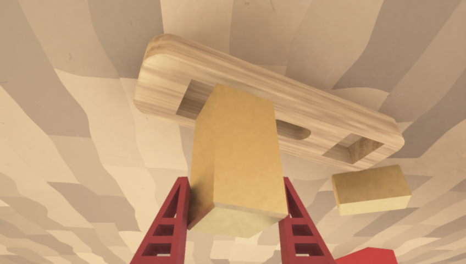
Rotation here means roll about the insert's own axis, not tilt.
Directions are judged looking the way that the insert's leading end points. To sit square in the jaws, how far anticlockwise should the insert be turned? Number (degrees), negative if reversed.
+25.5
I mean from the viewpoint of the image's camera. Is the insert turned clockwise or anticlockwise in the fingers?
clockwise
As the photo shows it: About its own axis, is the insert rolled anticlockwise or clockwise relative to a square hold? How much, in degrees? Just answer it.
clockwise, 25.5 degrees
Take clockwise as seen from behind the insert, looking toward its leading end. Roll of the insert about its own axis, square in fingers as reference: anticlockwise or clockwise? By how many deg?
clockwise, 25.5 degrees
